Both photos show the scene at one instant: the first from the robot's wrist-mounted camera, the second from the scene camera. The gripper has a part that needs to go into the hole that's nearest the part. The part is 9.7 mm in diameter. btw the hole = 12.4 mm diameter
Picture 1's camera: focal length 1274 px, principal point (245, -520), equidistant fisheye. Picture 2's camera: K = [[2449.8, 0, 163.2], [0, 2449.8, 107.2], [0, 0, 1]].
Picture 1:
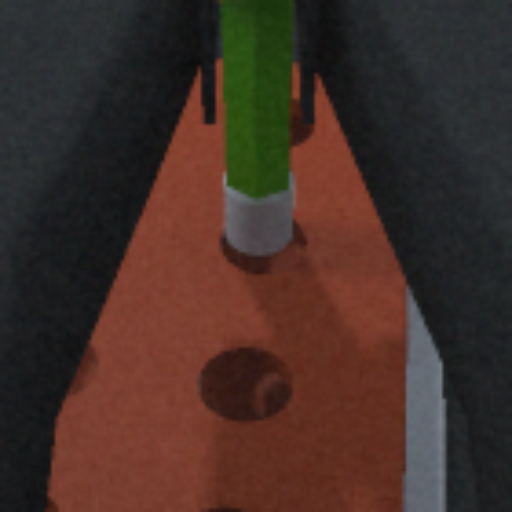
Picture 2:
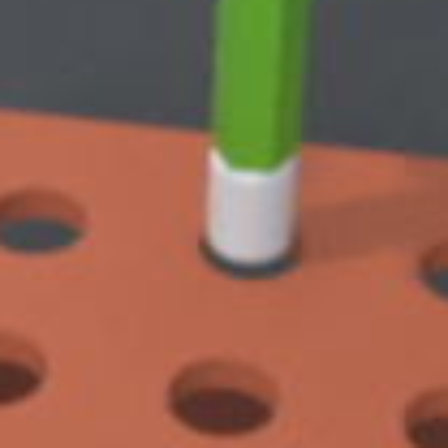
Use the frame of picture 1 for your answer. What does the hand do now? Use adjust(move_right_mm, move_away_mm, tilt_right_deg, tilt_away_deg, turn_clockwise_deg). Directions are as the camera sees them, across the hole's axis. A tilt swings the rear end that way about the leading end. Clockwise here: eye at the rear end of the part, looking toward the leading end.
adjust(0.6, -0.4, 1, 0, 0)
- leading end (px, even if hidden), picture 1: (259, 234)
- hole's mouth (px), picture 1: (263, 242)
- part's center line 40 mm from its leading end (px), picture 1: (257, 37)
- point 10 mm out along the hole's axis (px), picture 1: (263, 199)
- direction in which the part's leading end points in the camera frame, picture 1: [0.01, 0.96, 0.29]
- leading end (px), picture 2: (248, 240)
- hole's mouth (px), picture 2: (251, 246)
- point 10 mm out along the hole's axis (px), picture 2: (255, 179)
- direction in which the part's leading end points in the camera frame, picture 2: [-0.03, 0.79, 0.61]
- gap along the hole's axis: 0.0013 m
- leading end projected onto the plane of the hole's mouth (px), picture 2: (248, 249)
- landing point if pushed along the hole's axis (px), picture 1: (259, 240)
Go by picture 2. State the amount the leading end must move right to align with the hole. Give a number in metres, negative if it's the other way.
0.0004
